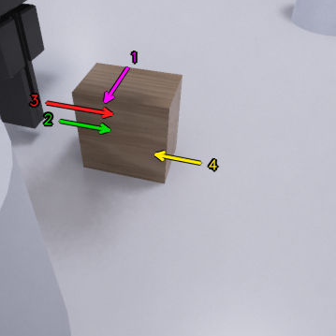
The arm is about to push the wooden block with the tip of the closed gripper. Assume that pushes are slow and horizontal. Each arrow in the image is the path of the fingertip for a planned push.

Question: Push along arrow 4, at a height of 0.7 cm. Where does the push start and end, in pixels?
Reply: From (199, 163) to (156, 154)

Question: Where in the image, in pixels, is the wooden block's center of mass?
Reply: (130, 123)

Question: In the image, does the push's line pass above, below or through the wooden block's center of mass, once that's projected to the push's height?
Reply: Through it

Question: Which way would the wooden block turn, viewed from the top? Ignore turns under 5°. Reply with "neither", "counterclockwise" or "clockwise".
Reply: neither
